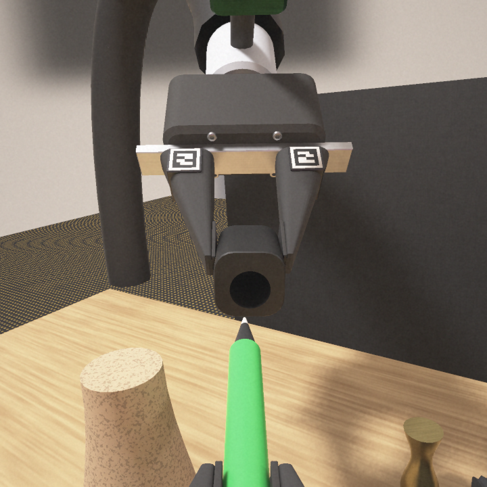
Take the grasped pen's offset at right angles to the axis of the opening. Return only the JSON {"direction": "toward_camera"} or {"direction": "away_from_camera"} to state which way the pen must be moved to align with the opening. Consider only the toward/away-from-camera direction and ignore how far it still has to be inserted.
{"direction": "toward_camera"}
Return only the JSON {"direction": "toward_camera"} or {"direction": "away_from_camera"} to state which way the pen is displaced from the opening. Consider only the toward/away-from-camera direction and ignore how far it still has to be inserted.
{"direction": "away_from_camera"}
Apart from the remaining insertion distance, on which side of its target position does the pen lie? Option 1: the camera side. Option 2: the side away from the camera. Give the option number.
2
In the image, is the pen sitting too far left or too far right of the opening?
Left
